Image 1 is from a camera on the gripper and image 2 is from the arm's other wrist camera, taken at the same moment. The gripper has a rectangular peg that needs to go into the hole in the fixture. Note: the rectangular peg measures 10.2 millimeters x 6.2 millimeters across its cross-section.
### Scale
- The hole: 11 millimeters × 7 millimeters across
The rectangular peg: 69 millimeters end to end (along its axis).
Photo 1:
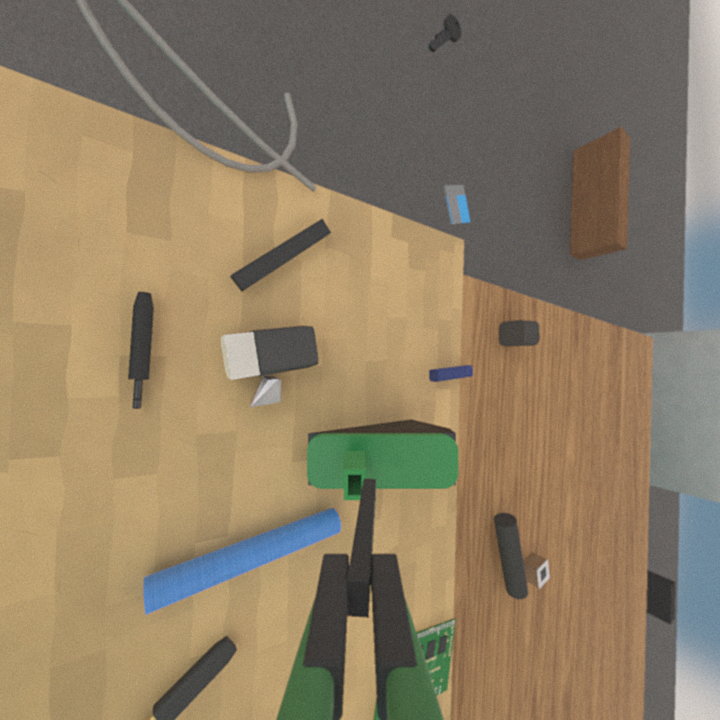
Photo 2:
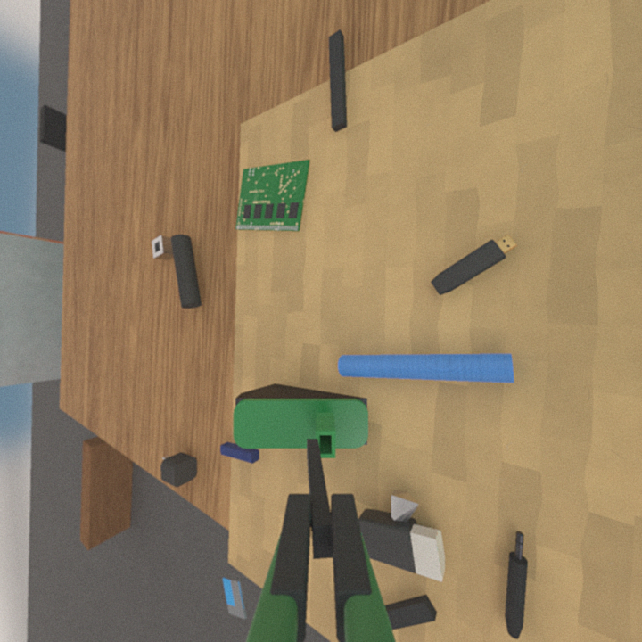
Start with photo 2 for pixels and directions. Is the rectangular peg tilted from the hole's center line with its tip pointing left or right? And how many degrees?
5° left

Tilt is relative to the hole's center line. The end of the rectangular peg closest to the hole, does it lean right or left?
It leans left.

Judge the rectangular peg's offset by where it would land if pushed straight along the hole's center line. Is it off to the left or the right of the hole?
left

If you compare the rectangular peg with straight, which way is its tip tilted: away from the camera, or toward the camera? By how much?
Away from the camera, 2 degrees

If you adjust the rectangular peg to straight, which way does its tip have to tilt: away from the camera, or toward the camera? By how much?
Toward the camera, 2 degrees

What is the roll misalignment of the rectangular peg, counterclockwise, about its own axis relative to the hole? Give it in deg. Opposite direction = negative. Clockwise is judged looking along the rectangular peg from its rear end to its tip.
0

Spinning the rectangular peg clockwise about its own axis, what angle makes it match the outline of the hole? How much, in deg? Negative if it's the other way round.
0
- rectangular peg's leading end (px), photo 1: (369, 488)
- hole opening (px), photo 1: (354, 485)
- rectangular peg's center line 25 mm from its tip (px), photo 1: (366, 515)
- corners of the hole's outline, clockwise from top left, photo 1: (347, 474), (361, 474), (361, 495), (347, 495)
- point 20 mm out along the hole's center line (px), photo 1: (353, 503)
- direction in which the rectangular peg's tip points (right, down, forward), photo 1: [0.08, -0.03, 1.00]
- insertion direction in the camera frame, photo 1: [0.00, 0.00, 1.00]
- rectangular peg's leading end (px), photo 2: (312, 447)
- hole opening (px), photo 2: (325, 444)
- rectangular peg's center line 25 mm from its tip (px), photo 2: (314, 470)
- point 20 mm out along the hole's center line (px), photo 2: (326, 462)
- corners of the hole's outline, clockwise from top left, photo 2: (319, 435), (331, 435), (331, 454), (319, 454)
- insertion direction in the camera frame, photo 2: [0.00, 0.00, 1.00]
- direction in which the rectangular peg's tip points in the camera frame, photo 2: [-0.08, 0.03, 1.00]
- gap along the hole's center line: 4.2 mm
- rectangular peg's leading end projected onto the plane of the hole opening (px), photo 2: (312, 444)
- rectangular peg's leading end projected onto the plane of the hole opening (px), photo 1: (369, 485)
